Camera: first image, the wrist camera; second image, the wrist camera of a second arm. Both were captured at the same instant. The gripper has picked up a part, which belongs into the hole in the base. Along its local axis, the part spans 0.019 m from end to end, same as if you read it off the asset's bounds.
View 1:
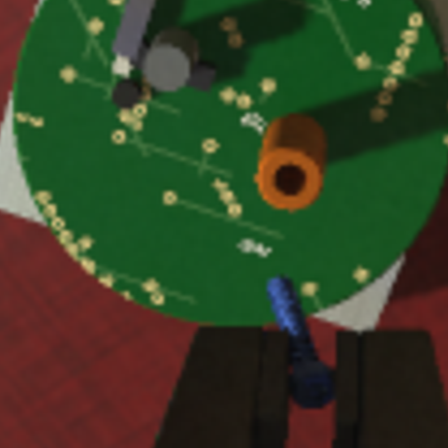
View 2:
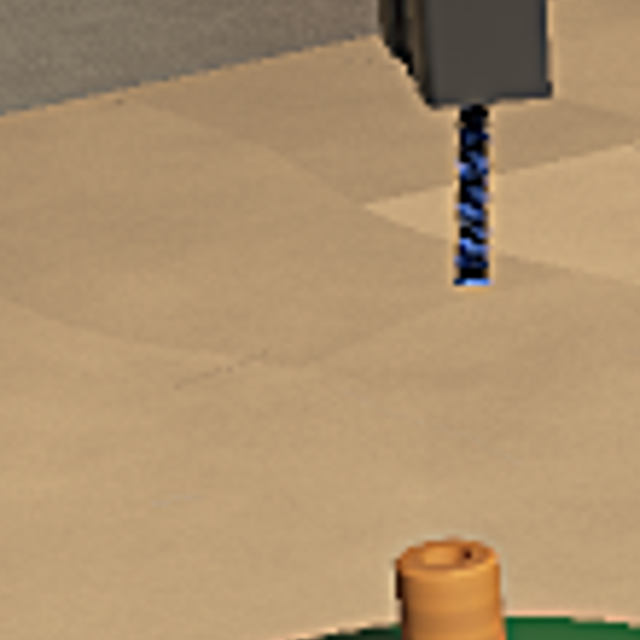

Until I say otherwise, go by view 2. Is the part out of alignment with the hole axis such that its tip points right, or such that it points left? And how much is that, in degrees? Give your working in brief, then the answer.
Tip at (471, 284)
10 mm back along its center line: (473, 150)
If it were straight, that would be at (460, 155)
The difference has a component of 13.5 px right
At about 13.37 px/mm, that's 13.5 / 13.37 = 1.0 mm
Its back end leans asin(1.0 / 10) = 6° that way, so its tip points left
So: left, 6 degrees
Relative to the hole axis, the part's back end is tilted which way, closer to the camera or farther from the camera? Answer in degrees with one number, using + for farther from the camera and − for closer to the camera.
+14
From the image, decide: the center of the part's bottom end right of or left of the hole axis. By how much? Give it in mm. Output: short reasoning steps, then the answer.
Tip at (471, 284), hole at (445, 555)
Gap along the axis ≈ 21.4 mm
Pushed straight in, it lands at (495, 549)
Its miss has a component of 49.9 px right
Scale that way ≈ 12.89 px/mm
Offset = 49.9 / 12.89 = 3.9 mm
So: right, 3.9 mm
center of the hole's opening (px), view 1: (290, 180)
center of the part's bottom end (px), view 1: (280, 286)
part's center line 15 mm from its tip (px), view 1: (307, 368)
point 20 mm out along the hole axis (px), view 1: (281, 247)
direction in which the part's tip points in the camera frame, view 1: [-0.23, -0.53, 0.82]
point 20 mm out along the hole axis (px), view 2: (422, 308)
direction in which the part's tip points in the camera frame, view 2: [-0.04, 0.98, 0.20]
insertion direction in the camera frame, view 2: [0.03, 0.90, 0.44]
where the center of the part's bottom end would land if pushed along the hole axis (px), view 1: (289, 210)
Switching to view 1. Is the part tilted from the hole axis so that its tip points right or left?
left
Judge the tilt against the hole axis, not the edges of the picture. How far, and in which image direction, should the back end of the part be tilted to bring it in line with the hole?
14° to the left
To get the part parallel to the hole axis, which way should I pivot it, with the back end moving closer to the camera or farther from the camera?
closer
